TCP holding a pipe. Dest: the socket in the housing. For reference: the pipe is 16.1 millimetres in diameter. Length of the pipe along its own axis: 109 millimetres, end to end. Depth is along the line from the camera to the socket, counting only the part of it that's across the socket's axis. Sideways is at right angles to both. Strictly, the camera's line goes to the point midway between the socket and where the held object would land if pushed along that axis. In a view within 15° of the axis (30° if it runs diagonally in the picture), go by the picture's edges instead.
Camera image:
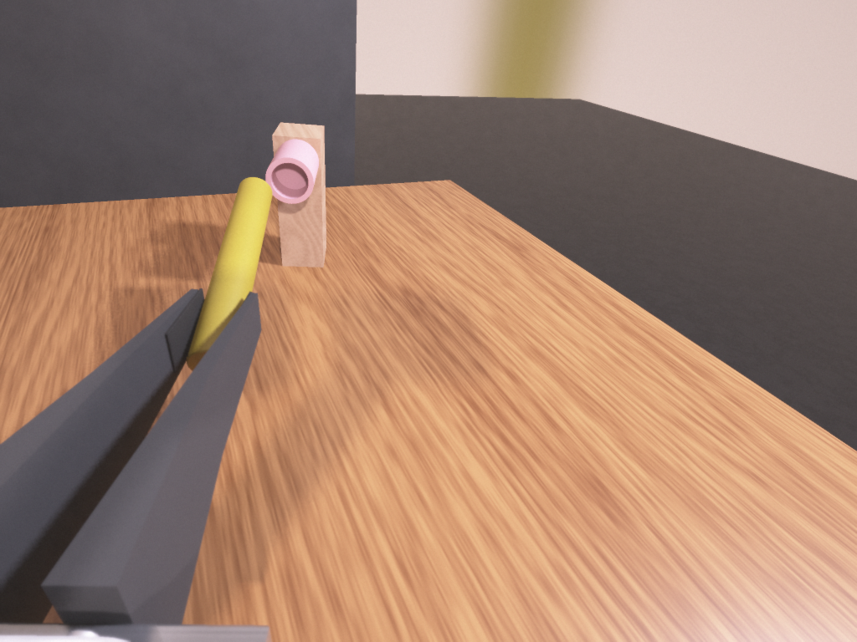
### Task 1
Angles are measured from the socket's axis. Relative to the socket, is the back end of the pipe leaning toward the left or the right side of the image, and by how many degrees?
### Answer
Toward the right side, 7 degrees
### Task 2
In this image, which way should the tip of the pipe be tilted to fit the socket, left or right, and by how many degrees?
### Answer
Right, 7 degrees
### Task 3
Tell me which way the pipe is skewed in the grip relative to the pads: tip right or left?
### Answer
Left
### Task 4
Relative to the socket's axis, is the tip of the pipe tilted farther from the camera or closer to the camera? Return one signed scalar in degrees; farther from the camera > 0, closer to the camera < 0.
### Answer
-11
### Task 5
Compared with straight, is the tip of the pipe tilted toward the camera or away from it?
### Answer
The tip is tilted 11° toward the camera.
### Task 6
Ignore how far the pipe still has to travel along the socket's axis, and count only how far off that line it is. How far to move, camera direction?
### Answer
9 mm toward the camera.
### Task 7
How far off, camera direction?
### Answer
9 mm too far from the camera.
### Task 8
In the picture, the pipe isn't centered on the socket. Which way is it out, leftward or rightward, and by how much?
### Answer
Leftward, 13 mm
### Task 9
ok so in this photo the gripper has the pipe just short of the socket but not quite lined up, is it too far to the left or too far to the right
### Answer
too far to the left
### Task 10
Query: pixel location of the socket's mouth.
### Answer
x=289, y=181
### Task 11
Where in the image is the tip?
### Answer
x=255, y=191
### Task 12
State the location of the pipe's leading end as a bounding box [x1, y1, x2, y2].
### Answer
[238, 177, 272, 205]
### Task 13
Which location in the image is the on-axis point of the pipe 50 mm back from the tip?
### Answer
x=239, y=256
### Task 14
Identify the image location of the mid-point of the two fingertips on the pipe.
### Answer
x=228, y=307
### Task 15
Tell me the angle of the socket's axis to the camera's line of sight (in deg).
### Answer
20°
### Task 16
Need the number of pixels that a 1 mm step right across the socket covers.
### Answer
2.1
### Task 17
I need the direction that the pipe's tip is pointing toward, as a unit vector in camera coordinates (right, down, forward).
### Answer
[-0.09, -0.74, 0.67]
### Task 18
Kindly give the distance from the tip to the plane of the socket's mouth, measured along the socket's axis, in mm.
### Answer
10 mm
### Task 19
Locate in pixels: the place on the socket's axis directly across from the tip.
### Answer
x=287, y=187
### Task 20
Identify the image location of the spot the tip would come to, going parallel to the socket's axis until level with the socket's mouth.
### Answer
x=259, y=184
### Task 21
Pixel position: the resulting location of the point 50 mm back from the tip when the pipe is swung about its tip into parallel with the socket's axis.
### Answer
x=233, y=232
